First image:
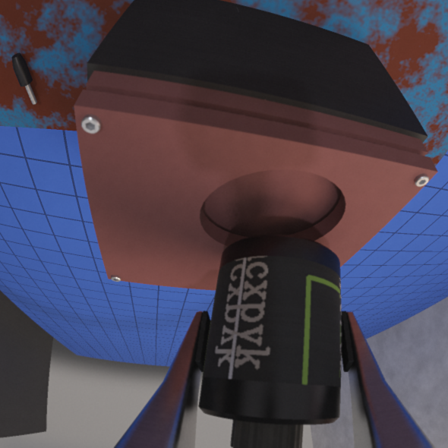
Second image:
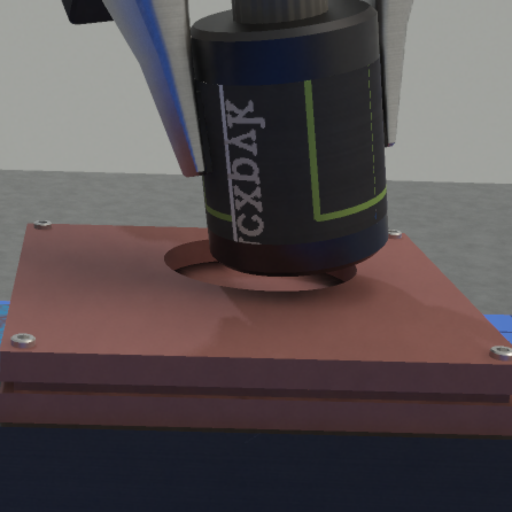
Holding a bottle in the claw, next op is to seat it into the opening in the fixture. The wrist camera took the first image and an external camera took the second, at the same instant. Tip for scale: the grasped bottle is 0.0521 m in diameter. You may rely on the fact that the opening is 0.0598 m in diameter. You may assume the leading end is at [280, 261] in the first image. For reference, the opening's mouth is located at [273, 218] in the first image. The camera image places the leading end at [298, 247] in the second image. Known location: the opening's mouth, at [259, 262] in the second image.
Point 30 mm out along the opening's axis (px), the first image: [281, 287]
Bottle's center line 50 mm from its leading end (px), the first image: [272, 374]
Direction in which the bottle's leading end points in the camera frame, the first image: [0.07, -0.76, 0.64]
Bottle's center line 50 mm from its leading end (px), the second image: [285, 80]
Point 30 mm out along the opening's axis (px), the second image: [266, 167]
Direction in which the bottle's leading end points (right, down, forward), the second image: [0.13, 0.93, 0.35]
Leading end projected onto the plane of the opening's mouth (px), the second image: [295, 279]
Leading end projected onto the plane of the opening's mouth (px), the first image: [278, 241]

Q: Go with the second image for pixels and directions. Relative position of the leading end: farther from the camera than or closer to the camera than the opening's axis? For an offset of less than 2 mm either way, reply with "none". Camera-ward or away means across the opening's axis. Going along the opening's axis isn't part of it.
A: Closer

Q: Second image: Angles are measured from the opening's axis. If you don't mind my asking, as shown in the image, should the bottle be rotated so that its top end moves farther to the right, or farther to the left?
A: Its top end should move 8.5° farther to the right.

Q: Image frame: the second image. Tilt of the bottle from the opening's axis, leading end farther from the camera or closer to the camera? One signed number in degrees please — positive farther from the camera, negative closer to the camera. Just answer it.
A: 5.0

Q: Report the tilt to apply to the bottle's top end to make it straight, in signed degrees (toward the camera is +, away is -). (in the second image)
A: -5.0°

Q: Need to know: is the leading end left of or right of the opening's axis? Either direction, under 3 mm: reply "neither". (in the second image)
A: Right

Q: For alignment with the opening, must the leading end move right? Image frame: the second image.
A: No

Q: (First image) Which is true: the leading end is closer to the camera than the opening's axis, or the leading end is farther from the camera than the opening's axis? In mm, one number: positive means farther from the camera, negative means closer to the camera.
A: 20

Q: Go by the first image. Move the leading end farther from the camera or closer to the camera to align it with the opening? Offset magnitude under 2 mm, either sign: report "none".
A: Closer

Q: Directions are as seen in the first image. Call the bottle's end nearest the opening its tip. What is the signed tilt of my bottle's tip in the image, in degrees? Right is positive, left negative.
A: 9.8°

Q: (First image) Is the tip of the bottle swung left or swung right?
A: It's swung right.
